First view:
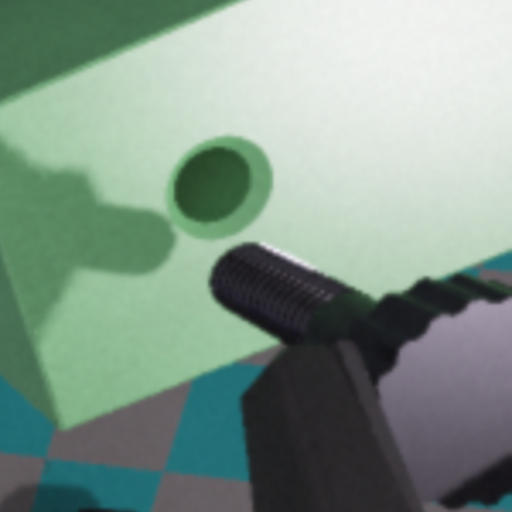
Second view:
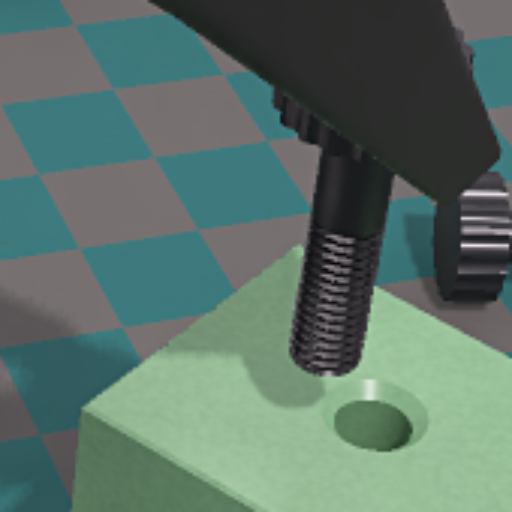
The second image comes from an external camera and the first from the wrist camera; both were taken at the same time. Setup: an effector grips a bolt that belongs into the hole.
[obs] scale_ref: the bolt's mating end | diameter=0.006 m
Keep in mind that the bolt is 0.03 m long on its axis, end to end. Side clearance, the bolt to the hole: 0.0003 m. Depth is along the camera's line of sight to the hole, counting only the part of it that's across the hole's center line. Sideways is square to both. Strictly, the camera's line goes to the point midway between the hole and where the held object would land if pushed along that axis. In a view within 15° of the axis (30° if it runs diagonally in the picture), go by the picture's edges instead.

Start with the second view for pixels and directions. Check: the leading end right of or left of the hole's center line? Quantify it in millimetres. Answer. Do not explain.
Left, 5 mm
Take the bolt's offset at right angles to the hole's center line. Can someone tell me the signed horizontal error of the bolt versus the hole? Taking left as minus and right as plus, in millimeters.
-5 mm
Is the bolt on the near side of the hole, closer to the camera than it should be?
Yes
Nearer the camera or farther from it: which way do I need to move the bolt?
Farther from it.
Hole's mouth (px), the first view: (219, 188)
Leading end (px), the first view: (243, 276)
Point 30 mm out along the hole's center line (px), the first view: (446, 289)
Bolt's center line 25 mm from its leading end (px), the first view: (439, 381)
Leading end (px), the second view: (324, 355)
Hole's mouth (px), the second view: (374, 414)
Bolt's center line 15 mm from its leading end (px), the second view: (350, 205)
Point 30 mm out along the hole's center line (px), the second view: (431, 117)
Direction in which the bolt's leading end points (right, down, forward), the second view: [-0.08, 0.76, 0.65]
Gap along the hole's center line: 8 mm
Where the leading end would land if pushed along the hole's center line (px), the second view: (312, 425)
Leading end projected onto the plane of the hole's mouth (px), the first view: (198, 251)
